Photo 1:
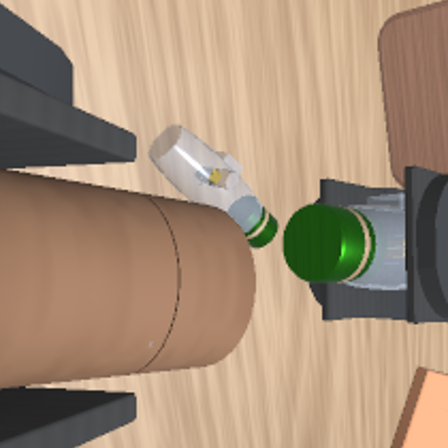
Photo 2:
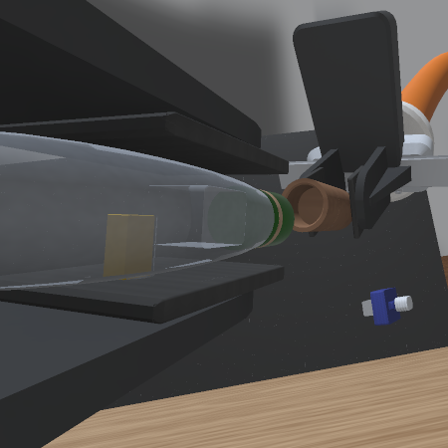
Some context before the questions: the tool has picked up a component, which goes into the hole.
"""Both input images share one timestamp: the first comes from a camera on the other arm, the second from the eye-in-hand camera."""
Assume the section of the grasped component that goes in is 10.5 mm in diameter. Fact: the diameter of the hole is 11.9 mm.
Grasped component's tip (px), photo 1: (311, 242)
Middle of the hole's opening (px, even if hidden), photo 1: (196, 285)
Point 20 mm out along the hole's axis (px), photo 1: (321, 289)
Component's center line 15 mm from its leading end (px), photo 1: (372, 246)
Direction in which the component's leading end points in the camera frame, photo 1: [-0.63, 0.01, -0.78]
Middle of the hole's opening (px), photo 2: (303, 205)
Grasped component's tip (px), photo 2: (271, 219)
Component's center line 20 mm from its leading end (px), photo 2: (182, 216)
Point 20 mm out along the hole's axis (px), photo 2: (257, 198)
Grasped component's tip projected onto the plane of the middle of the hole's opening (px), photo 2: (322, 220)
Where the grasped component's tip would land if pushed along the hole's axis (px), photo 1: (168, 223)

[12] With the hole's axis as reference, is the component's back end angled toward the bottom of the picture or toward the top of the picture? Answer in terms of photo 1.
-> Up

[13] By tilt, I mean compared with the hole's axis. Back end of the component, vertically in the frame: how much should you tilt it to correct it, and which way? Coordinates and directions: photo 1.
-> 2°, down

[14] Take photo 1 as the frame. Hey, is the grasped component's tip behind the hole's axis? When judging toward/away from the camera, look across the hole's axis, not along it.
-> Yes

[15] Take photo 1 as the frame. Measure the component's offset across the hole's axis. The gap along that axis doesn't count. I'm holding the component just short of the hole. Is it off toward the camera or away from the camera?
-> It's off away from the camera.
